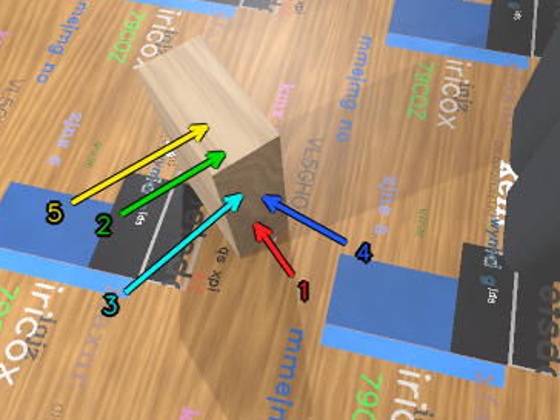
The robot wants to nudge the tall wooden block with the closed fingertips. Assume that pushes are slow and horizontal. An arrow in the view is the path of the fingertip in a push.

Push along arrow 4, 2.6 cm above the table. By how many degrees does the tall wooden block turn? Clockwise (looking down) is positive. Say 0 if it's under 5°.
0
